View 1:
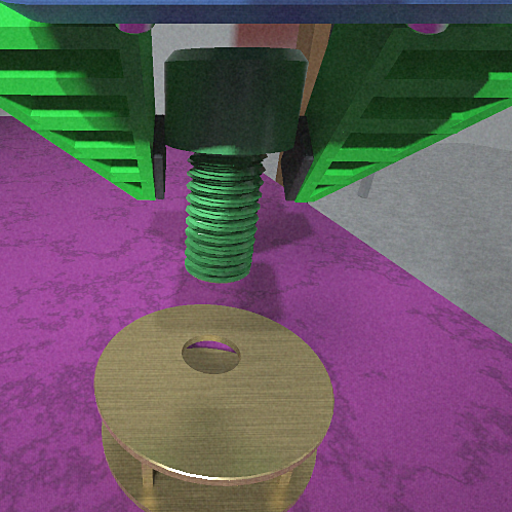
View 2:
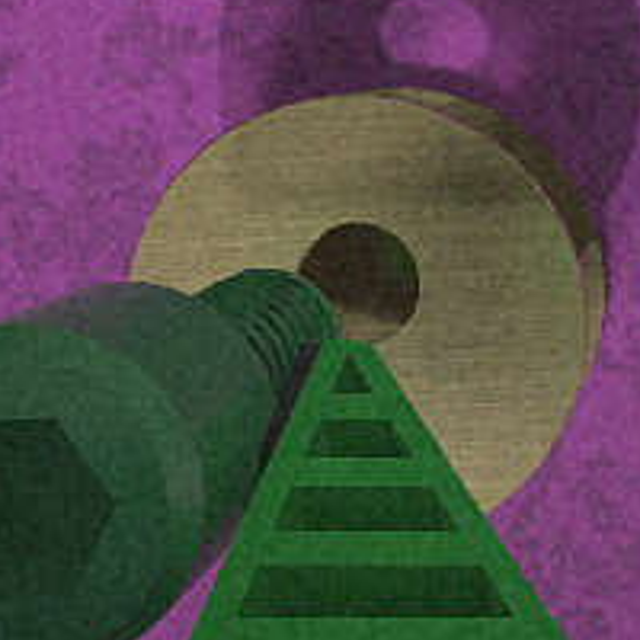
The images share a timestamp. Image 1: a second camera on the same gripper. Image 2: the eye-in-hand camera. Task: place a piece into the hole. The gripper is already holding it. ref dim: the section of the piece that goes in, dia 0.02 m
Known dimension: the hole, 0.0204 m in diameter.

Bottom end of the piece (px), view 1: (217, 267)
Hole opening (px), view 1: (211, 353)
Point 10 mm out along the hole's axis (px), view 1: (212, 330)
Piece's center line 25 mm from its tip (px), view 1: (224, 182)
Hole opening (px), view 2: (357, 284)
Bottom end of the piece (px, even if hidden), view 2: (271, 338)
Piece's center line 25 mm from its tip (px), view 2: (176, 401)
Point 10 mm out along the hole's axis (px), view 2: (335, 298)
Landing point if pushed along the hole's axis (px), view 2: (356, 284)
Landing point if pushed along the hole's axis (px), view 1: (210, 352)

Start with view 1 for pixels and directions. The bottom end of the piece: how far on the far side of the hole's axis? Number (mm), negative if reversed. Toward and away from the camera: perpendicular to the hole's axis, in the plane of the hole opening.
0.0
